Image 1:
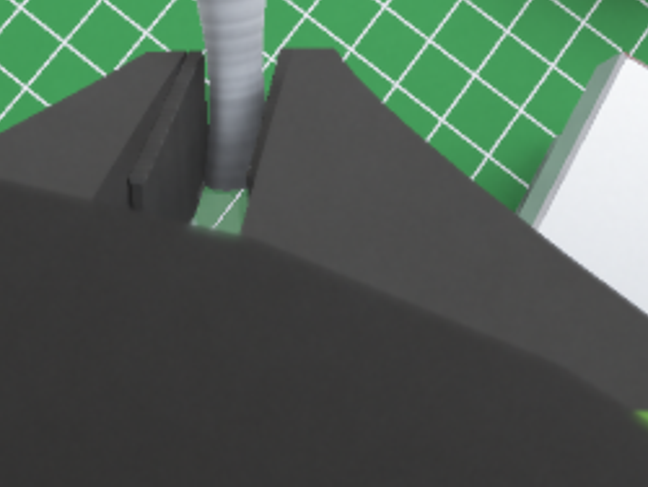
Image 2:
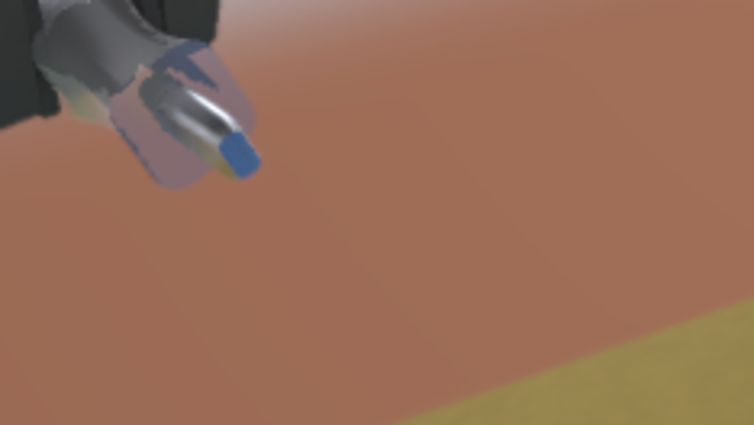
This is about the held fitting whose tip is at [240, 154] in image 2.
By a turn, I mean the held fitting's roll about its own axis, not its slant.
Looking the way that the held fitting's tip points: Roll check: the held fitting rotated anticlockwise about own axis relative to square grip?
no
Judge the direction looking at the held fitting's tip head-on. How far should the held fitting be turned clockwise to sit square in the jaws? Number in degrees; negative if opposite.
18
